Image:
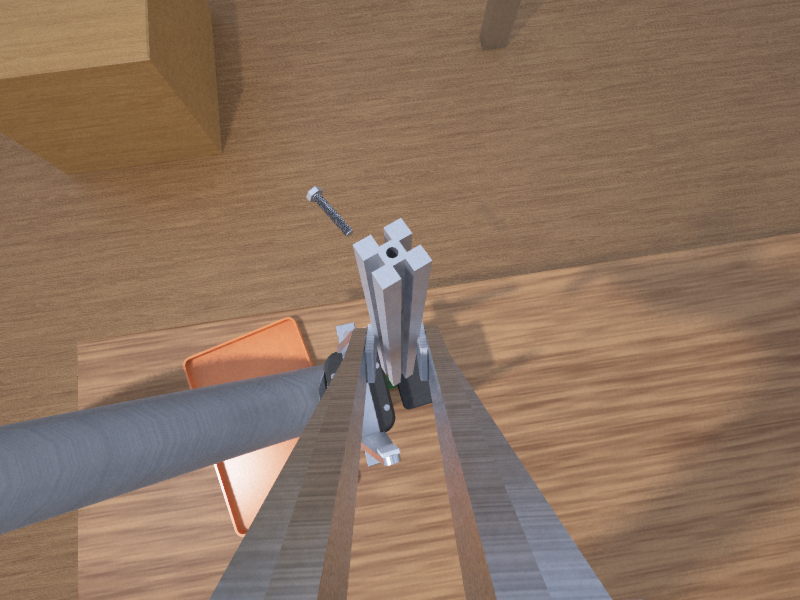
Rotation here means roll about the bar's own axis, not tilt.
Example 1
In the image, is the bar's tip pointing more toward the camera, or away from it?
Away

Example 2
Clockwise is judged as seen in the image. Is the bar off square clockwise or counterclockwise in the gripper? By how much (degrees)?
30° counterclockwise

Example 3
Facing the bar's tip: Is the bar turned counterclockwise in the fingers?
No

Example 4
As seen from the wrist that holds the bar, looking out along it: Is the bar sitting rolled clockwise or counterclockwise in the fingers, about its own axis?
Counterclockwise

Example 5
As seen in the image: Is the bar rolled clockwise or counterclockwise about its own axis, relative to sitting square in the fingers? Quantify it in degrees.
30° counterclockwise
